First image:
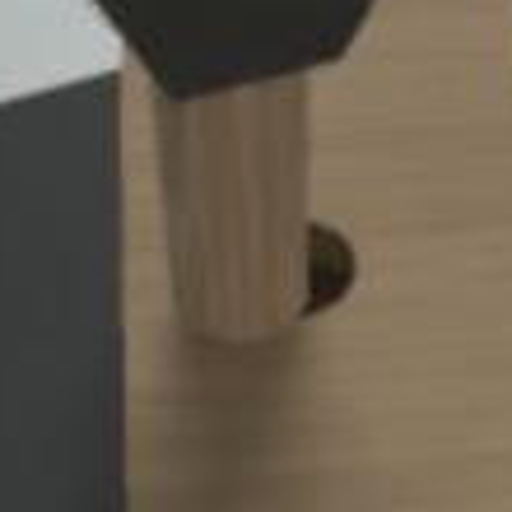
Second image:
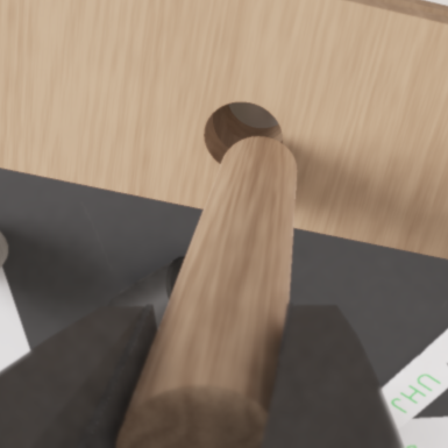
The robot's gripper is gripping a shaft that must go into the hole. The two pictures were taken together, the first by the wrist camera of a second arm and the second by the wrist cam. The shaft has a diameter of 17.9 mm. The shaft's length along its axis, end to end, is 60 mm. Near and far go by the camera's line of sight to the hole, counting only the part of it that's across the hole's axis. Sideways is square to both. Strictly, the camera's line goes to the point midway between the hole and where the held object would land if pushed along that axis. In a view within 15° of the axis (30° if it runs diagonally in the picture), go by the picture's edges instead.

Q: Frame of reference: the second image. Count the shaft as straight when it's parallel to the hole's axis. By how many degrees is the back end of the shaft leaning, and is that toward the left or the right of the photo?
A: 3°, toward the right.
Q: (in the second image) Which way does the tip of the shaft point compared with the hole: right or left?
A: Left
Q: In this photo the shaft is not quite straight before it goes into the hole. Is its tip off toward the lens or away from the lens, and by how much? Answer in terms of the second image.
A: Away from the lens, 5°
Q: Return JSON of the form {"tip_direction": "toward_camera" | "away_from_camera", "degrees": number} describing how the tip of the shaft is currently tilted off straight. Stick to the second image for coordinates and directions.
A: {"tip_direction": "away_from_camera", "degrees": 5}
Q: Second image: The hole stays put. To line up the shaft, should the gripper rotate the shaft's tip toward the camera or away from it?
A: Rotate the tip 5° toward the camera.
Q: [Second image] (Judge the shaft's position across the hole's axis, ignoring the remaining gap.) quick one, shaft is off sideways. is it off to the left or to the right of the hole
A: to the right
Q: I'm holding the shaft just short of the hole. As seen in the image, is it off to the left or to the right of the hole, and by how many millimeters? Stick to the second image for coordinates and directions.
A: To the right, 6.2 mm
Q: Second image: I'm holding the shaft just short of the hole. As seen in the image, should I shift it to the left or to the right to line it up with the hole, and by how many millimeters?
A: To the left, 6.2 mm
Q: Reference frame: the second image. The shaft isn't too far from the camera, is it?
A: Yes, it is.
